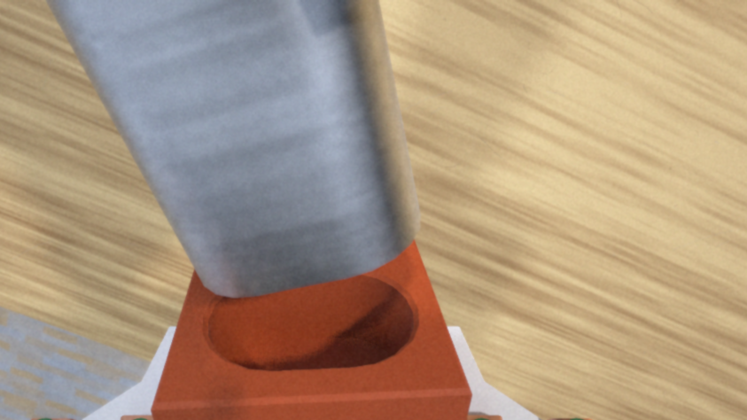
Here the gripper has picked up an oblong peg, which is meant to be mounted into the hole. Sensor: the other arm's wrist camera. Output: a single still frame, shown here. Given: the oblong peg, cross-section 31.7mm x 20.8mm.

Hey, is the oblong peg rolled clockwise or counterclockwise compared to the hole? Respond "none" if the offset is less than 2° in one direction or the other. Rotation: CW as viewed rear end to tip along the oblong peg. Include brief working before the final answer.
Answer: Across its tip, its midline runs from (203, 260) to (418, 214)
Matched to the hole, that would run from (201, 265) to (417, 209)
So it's rolled about 5° clockwise
So: clockwise
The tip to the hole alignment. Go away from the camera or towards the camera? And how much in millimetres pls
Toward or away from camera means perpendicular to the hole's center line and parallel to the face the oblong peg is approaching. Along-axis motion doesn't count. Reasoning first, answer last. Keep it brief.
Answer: Tip at (306, 238), hole at (311, 312)
Gap along the axis ≈ 15.9 mm
Pushed straight in, it lands at (309, 322)
Its miss has a component of 10.1 px towards the camera
Scale that way ≈ 4.3 px/mm
Offset = 10.1 / 4.3 = 2.3 mm
So: away, 2.3 mm
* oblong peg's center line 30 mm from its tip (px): (222, 9)
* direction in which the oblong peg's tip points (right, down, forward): [0.27, 0.79, 0.55]
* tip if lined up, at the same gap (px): (308, 229)
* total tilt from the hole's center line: 15°
